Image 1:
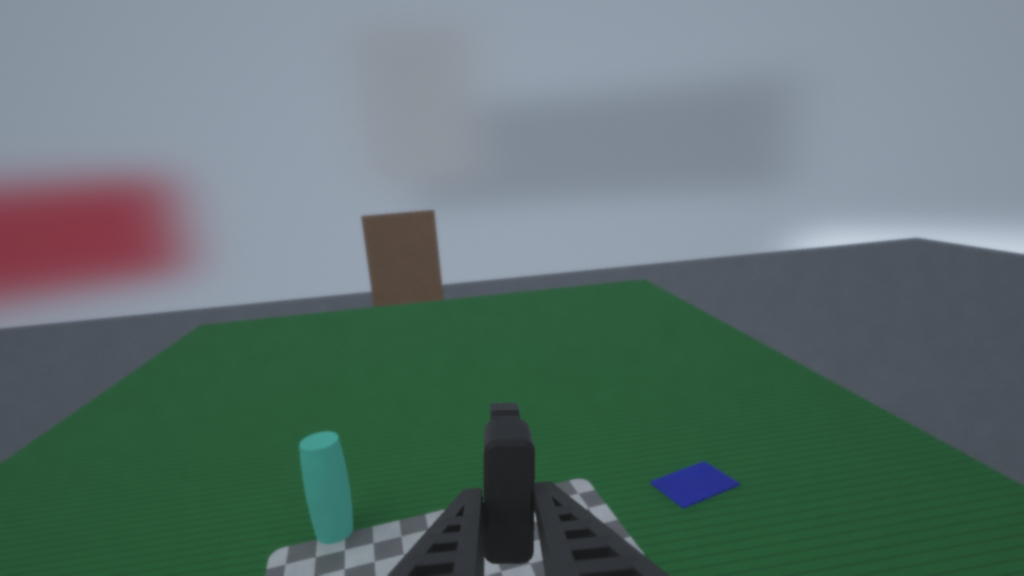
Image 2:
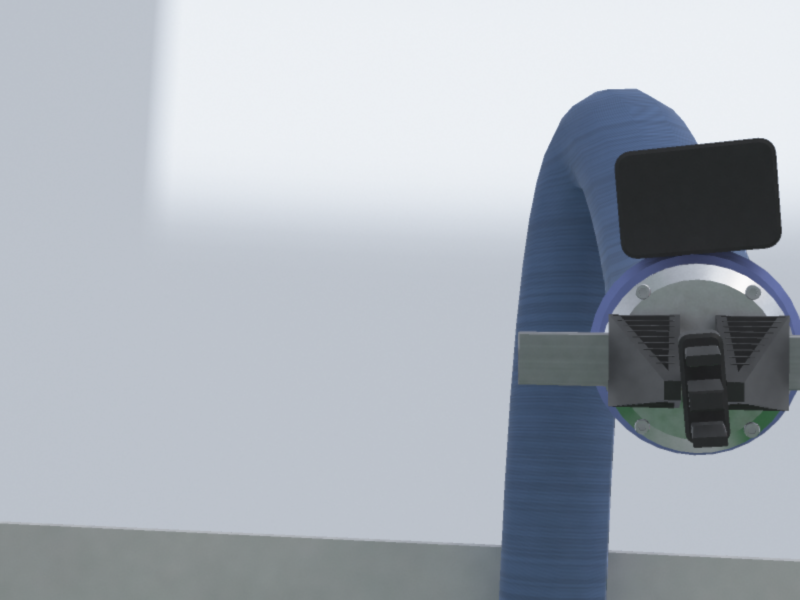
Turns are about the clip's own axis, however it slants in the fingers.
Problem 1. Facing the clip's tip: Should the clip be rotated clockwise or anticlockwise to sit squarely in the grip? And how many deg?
5° clockwise
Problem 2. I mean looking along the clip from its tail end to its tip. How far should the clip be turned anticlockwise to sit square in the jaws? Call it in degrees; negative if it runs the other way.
5
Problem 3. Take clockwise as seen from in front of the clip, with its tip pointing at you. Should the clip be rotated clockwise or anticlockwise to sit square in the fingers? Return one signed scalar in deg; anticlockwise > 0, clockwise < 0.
-5
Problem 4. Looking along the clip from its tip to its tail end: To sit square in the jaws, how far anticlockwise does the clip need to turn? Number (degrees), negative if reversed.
-5
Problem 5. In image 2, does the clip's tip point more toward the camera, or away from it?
toward
